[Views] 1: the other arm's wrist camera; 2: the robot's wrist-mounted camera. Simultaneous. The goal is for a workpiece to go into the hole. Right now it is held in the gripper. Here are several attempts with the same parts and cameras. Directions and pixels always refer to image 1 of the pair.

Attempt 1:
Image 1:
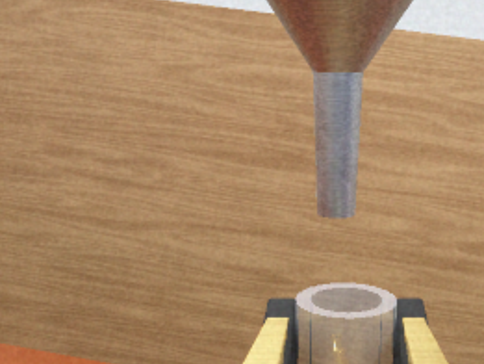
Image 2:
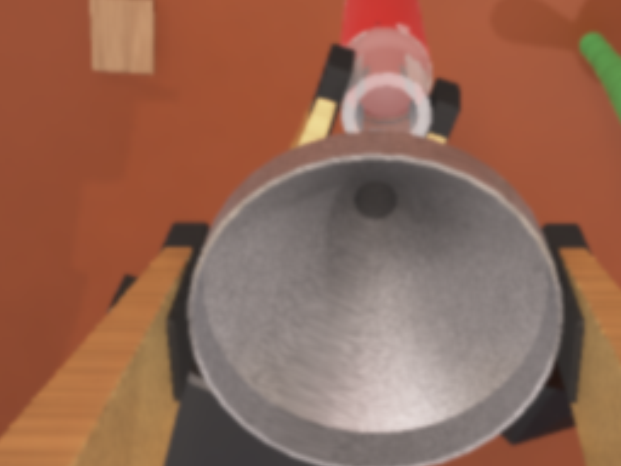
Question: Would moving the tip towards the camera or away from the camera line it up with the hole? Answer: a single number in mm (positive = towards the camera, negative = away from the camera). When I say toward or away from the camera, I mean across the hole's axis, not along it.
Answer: -1
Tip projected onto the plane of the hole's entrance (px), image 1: [334, 300]

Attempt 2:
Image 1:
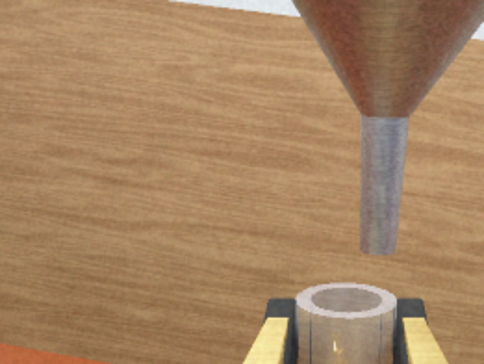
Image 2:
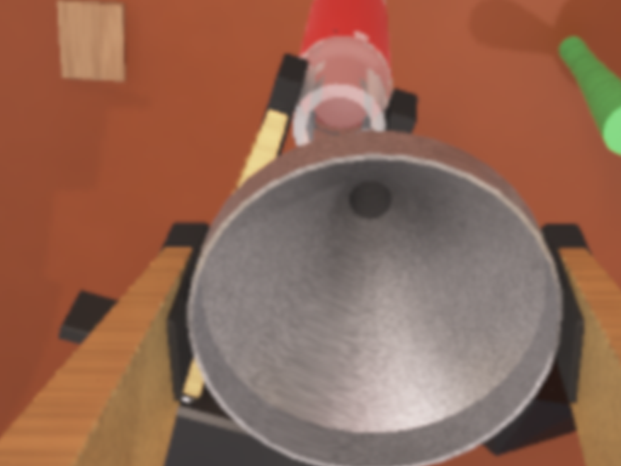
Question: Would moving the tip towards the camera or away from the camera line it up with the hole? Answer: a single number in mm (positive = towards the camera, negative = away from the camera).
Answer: 3
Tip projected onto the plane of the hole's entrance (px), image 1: [376, 296]
